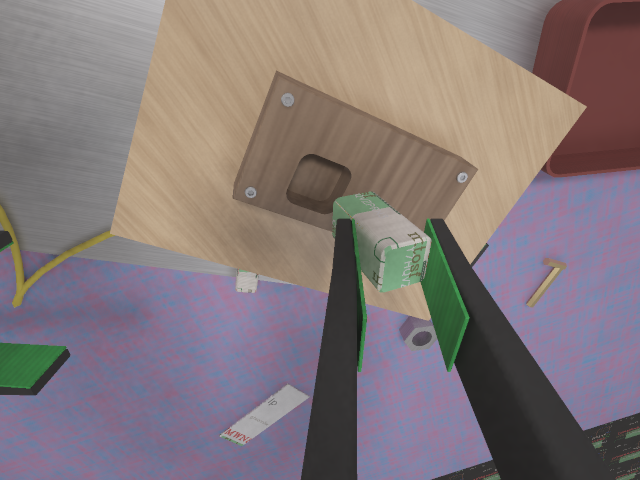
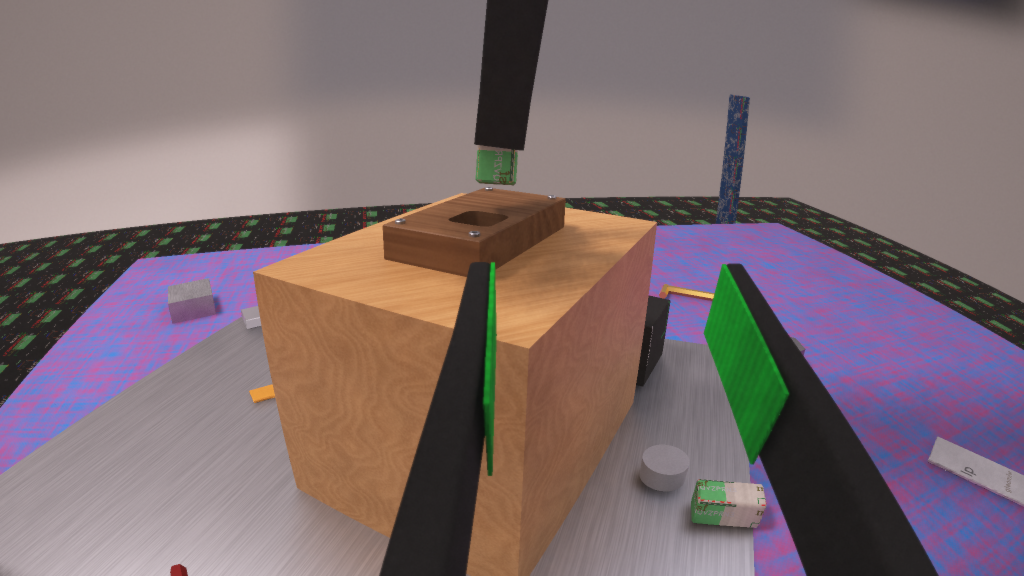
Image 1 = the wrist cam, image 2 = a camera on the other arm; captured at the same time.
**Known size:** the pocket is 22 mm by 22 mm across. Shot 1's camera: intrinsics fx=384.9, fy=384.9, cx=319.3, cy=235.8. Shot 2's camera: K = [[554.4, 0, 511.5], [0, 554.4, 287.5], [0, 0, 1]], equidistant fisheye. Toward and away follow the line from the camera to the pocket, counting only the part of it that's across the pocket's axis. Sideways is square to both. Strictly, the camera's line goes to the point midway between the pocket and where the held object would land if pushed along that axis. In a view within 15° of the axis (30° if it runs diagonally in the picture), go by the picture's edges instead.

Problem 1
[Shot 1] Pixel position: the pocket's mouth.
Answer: (318, 185)
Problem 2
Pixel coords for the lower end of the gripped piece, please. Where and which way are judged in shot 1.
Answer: (353, 214)
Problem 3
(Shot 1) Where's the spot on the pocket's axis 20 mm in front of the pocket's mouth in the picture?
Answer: (327, 208)
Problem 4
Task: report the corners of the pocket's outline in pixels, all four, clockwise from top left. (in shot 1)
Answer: (304, 150), (355, 170), (331, 217), (282, 200)
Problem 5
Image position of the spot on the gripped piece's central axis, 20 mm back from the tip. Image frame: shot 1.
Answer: (380, 241)
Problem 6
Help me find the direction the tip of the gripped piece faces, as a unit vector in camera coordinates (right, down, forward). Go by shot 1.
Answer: [-0.39, -0.50, 0.78]
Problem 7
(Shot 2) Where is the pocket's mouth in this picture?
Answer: (478, 218)
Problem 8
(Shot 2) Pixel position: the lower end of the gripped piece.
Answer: (496, 183)
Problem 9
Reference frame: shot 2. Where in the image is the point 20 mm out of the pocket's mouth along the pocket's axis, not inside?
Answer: (479, 173)
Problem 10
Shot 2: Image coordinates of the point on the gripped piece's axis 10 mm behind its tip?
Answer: (497, 161)
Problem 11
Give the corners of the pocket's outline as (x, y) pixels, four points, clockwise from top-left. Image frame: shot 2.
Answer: (444, 220), (470, 209), (512, 216), (488, 227)
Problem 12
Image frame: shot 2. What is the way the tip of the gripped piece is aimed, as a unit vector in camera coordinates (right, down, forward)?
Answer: [-0.06, 0.99, 0.14]
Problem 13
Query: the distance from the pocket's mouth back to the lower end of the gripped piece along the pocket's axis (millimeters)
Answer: 13.6
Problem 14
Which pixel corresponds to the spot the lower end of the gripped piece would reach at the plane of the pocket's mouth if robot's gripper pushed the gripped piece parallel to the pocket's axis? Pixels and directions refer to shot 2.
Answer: (495, 212)
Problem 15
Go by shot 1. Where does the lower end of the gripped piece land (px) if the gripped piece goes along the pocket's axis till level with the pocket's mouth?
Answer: (345, 199)
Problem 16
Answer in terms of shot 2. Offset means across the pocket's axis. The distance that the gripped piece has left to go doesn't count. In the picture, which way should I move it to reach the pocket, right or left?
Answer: left
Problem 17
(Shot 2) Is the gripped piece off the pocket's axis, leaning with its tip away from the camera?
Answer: No
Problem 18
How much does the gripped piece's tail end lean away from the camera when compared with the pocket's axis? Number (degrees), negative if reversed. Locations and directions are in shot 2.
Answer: 14.2
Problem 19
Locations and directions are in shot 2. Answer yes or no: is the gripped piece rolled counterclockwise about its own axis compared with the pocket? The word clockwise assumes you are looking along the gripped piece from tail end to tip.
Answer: Yes
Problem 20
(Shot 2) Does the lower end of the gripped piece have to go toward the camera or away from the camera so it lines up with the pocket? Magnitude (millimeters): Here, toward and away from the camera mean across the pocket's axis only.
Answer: 10.4 mm toward
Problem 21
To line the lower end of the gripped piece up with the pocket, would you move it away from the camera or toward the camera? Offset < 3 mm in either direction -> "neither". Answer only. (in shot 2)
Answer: Toward
